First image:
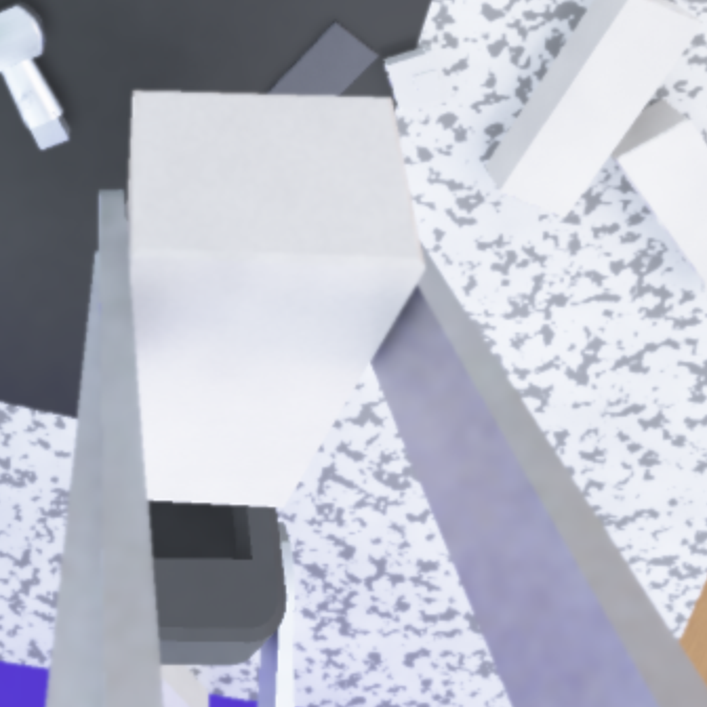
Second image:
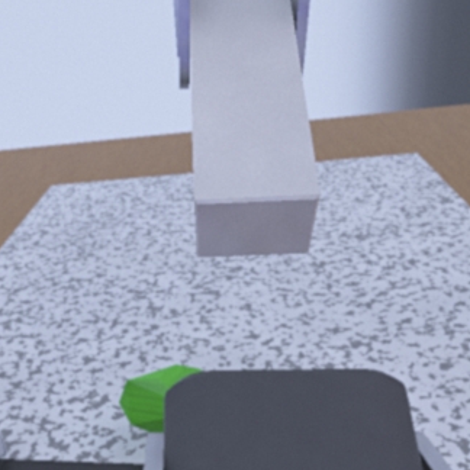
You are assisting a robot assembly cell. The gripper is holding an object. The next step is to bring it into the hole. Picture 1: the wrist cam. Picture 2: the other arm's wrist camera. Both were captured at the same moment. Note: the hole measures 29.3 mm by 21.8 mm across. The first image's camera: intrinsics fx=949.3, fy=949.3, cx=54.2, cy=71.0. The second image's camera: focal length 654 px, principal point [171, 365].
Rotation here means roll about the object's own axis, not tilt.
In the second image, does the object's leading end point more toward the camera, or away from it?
Toward
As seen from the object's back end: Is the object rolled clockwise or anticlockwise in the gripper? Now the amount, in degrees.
2.6 degrees clockwise
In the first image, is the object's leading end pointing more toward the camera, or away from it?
Away
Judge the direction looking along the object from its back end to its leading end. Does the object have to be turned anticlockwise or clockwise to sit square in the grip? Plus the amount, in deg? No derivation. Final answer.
2.6 degrees anticlockwise
